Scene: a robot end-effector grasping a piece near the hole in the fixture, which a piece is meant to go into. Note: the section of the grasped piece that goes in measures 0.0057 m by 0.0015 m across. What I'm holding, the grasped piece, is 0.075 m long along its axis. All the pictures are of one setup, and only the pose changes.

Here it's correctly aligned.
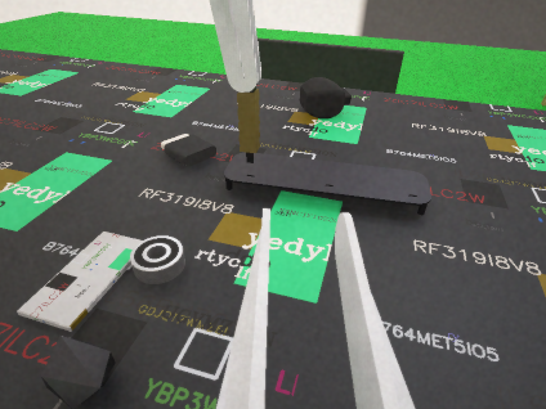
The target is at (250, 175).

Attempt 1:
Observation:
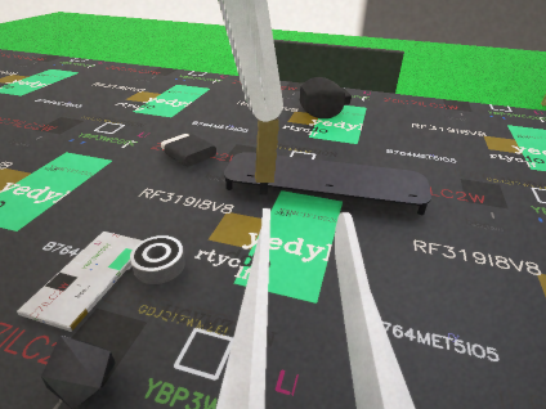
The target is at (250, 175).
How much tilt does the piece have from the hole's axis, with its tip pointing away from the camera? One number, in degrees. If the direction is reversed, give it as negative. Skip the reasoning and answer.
-10
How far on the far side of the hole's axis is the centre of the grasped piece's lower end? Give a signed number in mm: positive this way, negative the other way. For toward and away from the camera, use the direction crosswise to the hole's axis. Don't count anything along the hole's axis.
-26.5
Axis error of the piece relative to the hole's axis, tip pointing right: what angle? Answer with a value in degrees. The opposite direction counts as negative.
-4
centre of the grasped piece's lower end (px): (263, 194)
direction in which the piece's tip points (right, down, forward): [-0.09, 0.89, 0.46]

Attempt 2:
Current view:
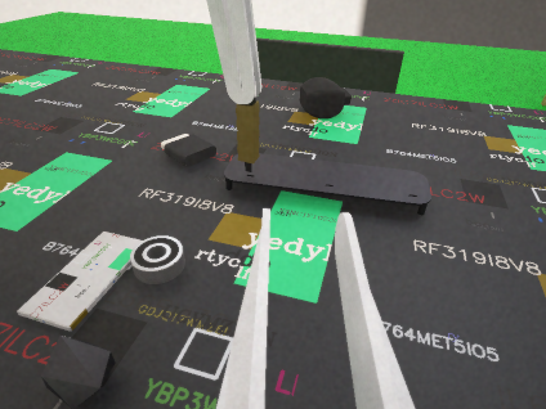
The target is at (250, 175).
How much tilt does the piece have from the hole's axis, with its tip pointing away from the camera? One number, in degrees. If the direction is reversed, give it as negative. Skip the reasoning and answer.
2
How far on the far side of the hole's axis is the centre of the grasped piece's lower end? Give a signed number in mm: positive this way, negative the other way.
-0.5
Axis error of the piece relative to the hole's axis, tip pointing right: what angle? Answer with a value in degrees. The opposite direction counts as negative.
-1
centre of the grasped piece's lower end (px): (248, 171)
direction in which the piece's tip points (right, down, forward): [-0.04, 0.78, 0.63]

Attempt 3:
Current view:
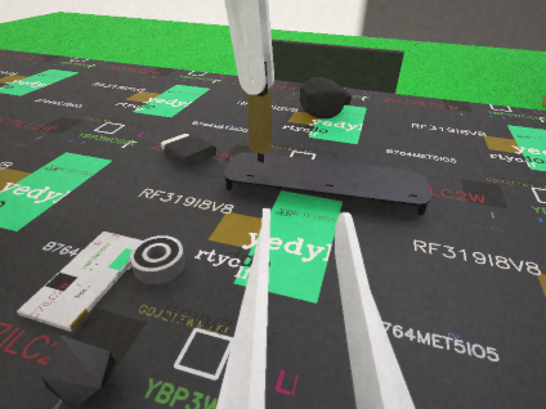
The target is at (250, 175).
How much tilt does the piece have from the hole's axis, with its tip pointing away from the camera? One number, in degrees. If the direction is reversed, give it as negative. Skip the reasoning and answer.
3
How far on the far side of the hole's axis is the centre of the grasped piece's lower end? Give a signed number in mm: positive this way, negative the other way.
5.6
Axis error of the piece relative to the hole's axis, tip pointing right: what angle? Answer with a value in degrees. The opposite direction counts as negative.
1
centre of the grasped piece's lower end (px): (261, 161)
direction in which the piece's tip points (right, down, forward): [-0.01, 0.76, 0.65]

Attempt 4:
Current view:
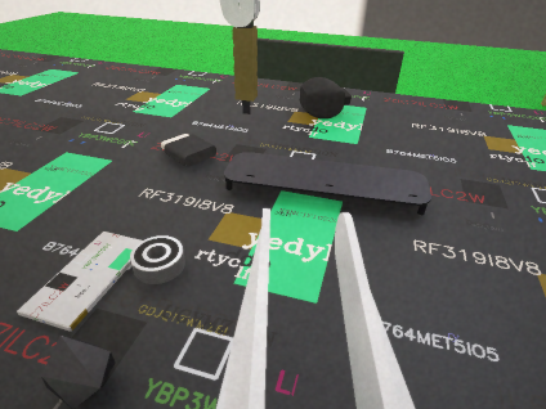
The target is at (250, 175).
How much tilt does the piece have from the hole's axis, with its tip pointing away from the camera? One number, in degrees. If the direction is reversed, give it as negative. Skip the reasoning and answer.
0
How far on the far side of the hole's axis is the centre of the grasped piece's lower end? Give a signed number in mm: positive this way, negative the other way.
0.3
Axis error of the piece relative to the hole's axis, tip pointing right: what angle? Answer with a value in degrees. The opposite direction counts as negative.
-1
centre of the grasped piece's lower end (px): (246, 113)
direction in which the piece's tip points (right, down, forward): [-0.04, 0.79, 0.61]

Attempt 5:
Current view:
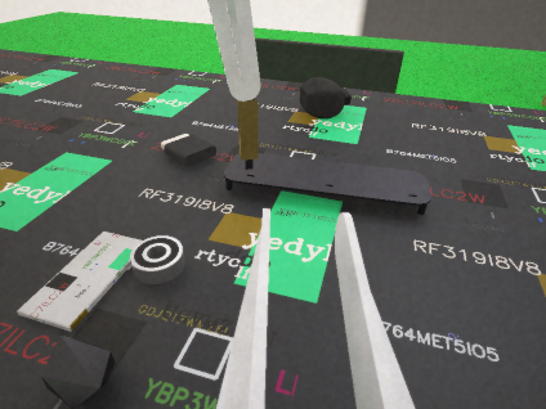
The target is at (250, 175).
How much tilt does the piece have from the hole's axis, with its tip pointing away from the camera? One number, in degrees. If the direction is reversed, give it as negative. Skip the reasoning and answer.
2
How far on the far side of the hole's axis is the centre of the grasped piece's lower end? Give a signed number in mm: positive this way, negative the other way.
-4.7
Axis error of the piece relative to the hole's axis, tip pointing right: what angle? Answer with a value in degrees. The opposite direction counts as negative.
0
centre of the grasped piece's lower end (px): (249, 168)
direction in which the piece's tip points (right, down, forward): [-0.03, 0.77, 0.63]

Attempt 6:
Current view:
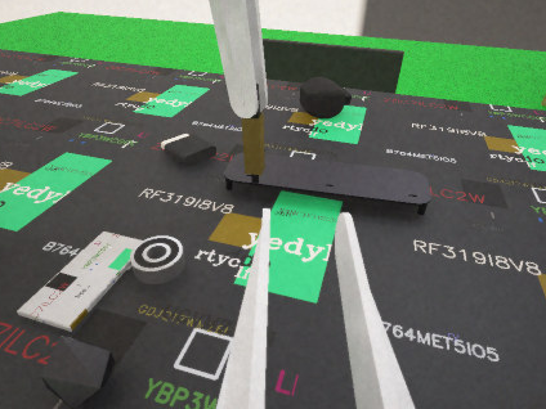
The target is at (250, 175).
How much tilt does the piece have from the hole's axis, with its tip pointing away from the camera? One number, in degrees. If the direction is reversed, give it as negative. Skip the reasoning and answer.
5
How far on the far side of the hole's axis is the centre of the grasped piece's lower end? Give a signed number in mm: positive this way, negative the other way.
-10.1
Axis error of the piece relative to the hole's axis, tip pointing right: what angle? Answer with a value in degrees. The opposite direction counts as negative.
1
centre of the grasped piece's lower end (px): (255, 182)
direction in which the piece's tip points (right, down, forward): [-0.01, 0.74, 0.67]

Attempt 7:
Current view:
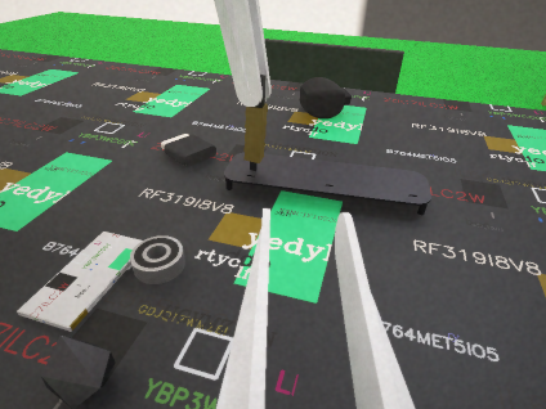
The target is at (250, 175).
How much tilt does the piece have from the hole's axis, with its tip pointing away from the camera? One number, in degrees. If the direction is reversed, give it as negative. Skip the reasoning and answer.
4
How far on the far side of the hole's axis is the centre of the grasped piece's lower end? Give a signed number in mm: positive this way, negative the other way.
7.5
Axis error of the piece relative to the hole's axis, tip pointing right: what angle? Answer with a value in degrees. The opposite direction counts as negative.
-4
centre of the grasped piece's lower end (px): (253, 170)
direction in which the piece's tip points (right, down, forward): [-0.09, 0.75, 0.65]
